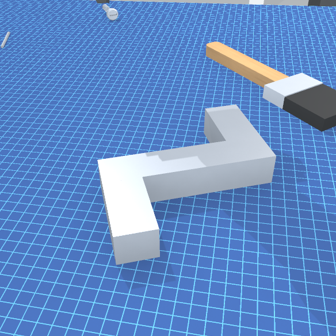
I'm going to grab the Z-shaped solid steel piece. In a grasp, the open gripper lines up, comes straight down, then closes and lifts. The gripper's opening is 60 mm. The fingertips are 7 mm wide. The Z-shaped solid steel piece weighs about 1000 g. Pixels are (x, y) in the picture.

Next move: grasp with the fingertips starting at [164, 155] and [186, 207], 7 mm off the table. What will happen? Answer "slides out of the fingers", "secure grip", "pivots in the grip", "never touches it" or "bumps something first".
secure grip
